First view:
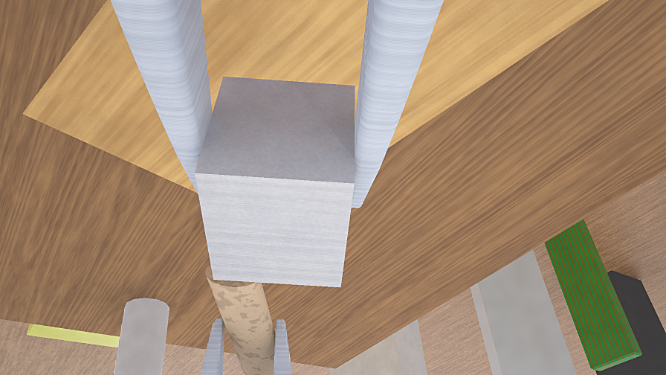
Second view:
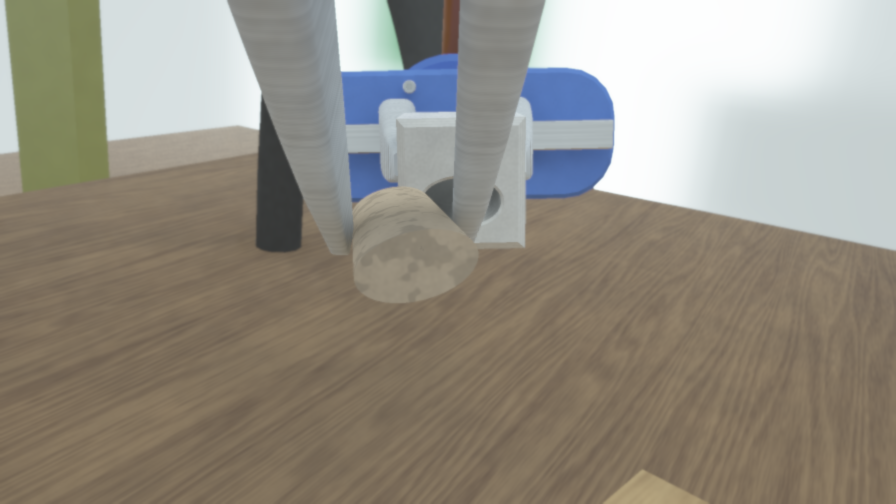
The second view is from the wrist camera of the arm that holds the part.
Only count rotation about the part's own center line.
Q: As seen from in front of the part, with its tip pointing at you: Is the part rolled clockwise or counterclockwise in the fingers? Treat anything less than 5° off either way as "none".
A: Clockwise
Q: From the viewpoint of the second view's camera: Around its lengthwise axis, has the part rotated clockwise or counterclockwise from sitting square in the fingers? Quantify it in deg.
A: 15° counterclockwise
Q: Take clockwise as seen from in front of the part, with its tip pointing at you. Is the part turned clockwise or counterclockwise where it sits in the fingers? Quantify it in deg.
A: 15° clockwise
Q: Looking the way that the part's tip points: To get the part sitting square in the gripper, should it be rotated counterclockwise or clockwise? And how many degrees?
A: 15° clockwise
